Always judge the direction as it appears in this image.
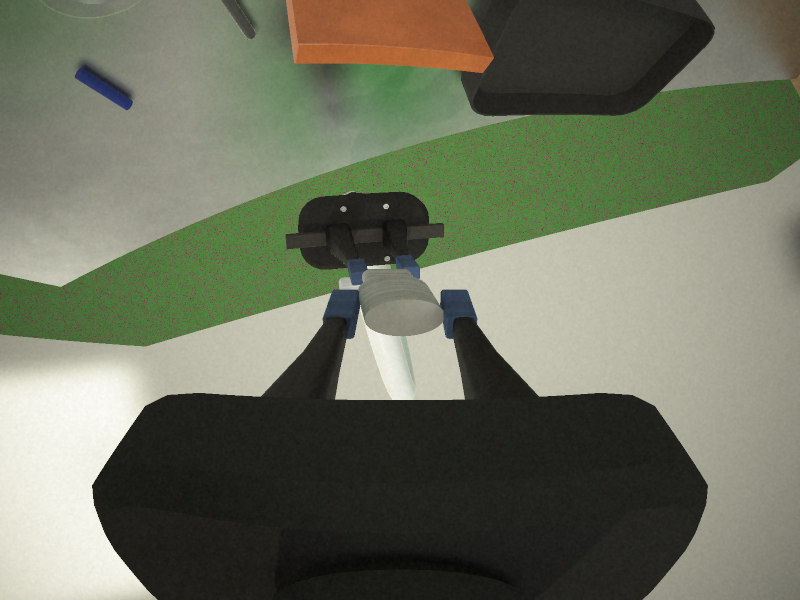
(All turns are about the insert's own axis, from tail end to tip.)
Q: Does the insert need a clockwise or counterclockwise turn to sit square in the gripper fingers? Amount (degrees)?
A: counterclockwise, 5°
